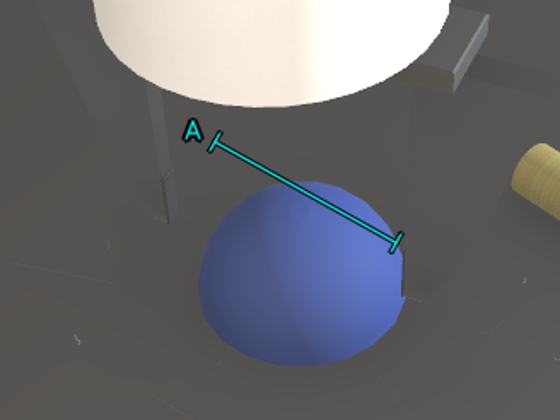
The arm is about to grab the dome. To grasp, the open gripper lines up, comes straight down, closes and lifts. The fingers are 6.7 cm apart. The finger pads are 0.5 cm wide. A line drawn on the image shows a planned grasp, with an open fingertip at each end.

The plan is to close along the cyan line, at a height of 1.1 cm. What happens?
A finger hits the dome on the way in.
